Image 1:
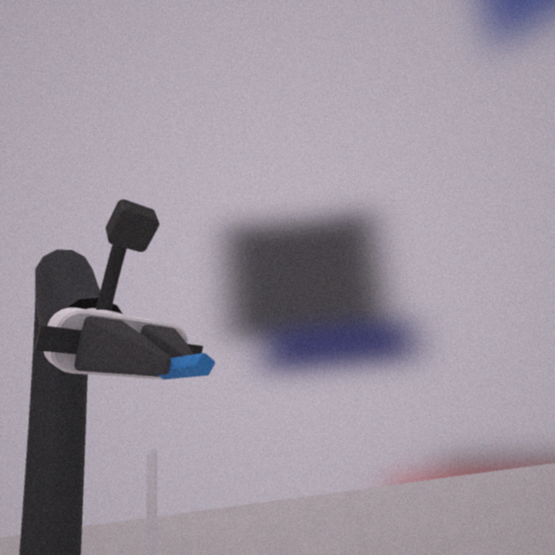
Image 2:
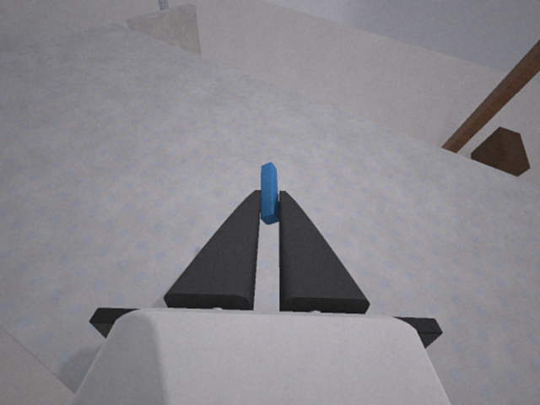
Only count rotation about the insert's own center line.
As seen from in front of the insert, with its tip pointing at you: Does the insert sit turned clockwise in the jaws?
yes
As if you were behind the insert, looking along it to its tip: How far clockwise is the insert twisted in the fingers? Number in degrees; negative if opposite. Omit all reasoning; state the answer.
-30
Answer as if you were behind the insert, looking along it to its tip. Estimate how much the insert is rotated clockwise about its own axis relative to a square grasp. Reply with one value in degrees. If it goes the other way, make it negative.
-30
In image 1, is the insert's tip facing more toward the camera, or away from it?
toward
